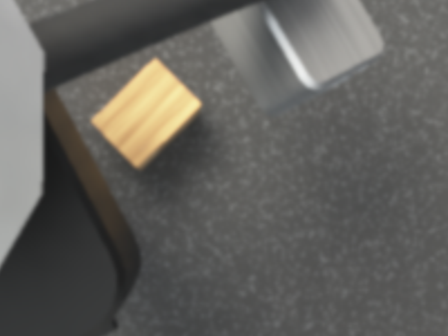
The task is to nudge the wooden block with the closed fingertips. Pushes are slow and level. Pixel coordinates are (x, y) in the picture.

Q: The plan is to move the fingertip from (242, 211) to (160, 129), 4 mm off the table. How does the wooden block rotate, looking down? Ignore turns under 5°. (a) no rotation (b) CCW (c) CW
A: a
